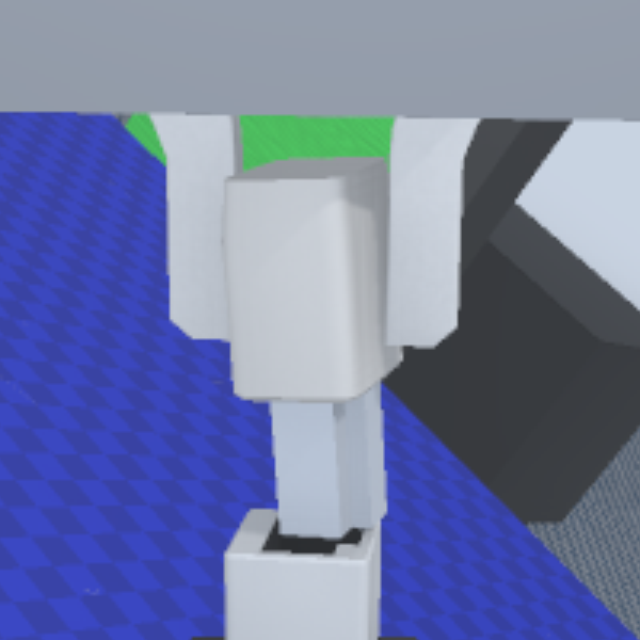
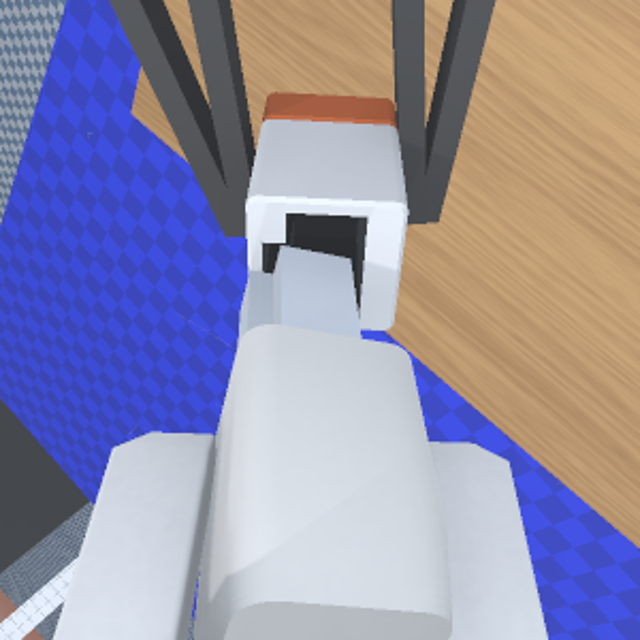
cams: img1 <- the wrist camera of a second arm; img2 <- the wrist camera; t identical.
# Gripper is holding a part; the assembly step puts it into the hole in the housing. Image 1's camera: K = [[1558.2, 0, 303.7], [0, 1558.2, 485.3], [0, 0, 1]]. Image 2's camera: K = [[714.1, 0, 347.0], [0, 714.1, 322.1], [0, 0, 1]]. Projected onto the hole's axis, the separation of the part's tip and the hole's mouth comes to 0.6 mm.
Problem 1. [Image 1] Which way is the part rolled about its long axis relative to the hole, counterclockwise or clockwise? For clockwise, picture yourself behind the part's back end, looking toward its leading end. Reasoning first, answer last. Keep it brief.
Across its leading end, its midline runs from (290, 516) to (369, 521)
Matched to the hole, that would run from (288, 520) to (371, 518)
So it's rolled about 13° clockwise
Final answer: clockwise
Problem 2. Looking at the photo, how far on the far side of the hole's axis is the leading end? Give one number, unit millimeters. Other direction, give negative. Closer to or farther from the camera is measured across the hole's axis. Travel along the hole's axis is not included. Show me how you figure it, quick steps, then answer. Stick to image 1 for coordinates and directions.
Image 1: leading end at (329, 519), hole at (305, 533)
Image 2: leading end at (301, 299), hole at (324, 270)
Let g be the gap along the axis, d the offset away from image 1's camera, and s the offset to the right in image 1
s ≈ 2.5 mm
In image 1 it looks 1.5 mm out along the axis: 0.95 g + 0.33 d = 1.5
In image 2 it looks 2.9 mm out along the axis: 0.59 g + 0.8 d + 0.09 s = 2.9
Solving: g = 0.6 mm, d = 2.9 mm
Final answer: 2.9
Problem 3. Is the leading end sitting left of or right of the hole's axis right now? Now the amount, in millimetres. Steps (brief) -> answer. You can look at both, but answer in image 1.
Leading end at (329, 519), hole at (305, 533)
Gap along the axis ≈ 0.6 mm
Pushed straight in, it lands at (329, 524)
Its miss has a component of 24.0 px right
Scale that way ≈ 9.63 px/mm
Offset = 24.0 / 9.63 = 2.5 mm
Final answer: 2.5 mm right
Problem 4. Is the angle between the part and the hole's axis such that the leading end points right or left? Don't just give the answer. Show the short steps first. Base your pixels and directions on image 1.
Leading end at (329, 519)
30 mm back along its center line: (311, 233)
If it were straight, that would be at (332, 231)
The difference has a component of 21.6 px left
At about 10.12 px/mm, that's 21.6 / 10.12 = 2.1 mm
Its back end leans asin(2.1 / 30) = 4° that way, so its leading end points right
Final answer: right
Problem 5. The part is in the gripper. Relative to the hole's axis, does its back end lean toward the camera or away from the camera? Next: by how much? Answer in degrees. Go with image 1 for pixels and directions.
1° toward
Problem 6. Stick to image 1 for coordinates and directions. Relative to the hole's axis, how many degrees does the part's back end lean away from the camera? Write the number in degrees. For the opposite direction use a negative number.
-1
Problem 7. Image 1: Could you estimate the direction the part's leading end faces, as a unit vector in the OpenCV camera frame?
[0.07, 0.95, 0.31]
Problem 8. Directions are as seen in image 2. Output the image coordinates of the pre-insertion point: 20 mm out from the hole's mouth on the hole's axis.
(319, 432)
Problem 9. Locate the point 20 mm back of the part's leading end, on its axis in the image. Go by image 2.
(307, 460)
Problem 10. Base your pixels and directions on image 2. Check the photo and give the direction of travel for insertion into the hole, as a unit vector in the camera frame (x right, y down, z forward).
[0.00, -0.65, 0.76]
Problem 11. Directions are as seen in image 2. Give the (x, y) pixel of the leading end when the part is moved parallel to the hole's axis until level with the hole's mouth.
(301, 295)
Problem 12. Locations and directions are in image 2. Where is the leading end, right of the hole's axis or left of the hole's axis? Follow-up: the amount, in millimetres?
2.1 mm left
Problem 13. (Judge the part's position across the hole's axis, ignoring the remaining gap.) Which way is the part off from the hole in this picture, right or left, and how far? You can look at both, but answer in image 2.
Left, 2.1 mm
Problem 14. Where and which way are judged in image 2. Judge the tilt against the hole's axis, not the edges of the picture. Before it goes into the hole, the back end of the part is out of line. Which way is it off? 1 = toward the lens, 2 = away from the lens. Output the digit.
1
